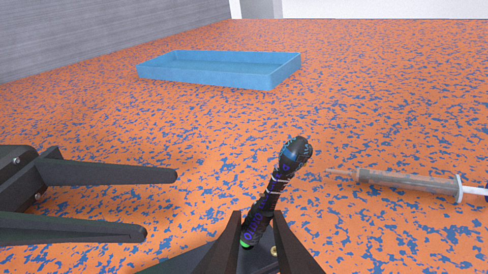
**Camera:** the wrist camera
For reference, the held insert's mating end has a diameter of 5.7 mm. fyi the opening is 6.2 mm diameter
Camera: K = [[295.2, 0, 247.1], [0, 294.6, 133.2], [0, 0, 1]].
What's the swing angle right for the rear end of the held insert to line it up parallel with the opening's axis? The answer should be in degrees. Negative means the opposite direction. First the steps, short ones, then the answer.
Leading end at (244, 242)
50 mm back along its center line: (285, 169)
If it were straight, that would be at (228, 165)
The difference has a component of 55.4 px right
At about 2.24 px/mm, that's 55.4 / 2.24 = 24.7 mm
Its rear end leans asin(24.7 / 50) = 30° that way, so its leading end points left
=> -30
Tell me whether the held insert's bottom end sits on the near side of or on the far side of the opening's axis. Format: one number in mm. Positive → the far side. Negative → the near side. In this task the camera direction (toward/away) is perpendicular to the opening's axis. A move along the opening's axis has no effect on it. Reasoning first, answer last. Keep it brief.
Leading end at (244, 242), opening at (248, 244)
Gap along the axis ≈ 1.7 mm
Pushed straight in, it lands at (245, 244)
Its miss has a component of 0.5 px to the far side
Scale that way ≈ 1.54 px/mm
Offset = 0.5 / 1.54 = 0.3 mm
=> 0.3
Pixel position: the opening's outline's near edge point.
(249, 249)
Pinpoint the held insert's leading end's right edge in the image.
(249, 243)
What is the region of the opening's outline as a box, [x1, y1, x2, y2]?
[242, 240, 254, 249]
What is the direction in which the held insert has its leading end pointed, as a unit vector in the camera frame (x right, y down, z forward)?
[-0.37, 0.82, 0.43]
